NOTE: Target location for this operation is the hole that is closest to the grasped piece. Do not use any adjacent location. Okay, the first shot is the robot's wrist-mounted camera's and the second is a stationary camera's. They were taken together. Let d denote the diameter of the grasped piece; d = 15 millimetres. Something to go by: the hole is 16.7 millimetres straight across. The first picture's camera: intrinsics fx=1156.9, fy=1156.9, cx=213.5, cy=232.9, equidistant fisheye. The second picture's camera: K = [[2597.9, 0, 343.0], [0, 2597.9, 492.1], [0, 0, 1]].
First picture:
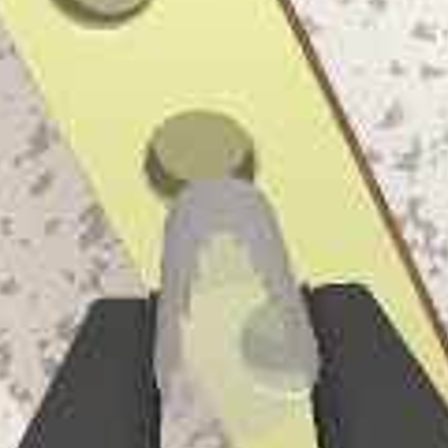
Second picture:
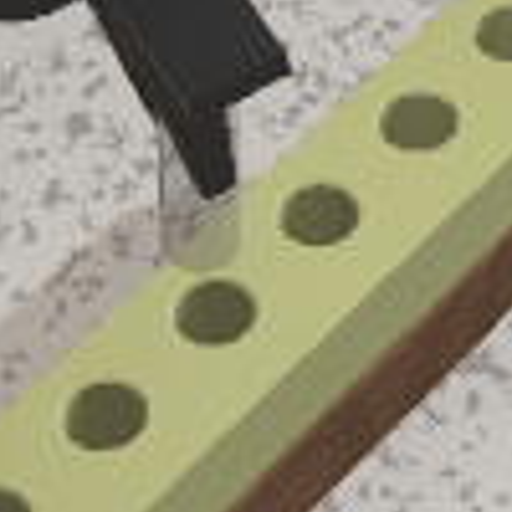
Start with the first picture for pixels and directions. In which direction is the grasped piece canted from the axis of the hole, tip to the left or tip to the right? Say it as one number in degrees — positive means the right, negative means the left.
-1.0

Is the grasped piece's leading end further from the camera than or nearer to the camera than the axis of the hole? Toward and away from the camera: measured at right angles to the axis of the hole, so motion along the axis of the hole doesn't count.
further

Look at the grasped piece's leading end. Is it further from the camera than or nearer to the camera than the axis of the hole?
further

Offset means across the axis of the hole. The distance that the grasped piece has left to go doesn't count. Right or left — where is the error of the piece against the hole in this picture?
Right

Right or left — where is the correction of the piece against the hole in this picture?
Left

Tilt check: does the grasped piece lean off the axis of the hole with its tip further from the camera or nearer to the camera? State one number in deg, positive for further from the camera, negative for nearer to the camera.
3.5

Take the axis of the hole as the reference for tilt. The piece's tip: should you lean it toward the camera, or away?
toward

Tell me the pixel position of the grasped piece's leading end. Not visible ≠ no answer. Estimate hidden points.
x=220, y=229

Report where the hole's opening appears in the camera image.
x=200, y=169

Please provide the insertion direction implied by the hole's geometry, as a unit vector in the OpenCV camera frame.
[-0.01, -0.31, 0.95]

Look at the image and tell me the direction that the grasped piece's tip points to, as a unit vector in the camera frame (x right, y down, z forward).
[-0.02, -0.25, 0.97]

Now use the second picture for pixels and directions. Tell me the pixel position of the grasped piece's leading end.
x=200, y=246

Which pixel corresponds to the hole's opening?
x=213, y=311

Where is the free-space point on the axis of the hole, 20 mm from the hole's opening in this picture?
x=205, y=247

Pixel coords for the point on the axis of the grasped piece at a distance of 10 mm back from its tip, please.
x=199, y=211

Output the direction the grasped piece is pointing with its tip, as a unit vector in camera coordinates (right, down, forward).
[-0.03, 0.57, 0.82]

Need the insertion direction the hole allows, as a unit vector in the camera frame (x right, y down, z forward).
[0.03, 0.57, 0.82]

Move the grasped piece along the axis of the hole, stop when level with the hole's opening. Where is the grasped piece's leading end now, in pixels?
x=210, y=323

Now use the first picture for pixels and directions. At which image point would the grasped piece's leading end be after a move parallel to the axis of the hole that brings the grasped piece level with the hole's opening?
x=218, y=180
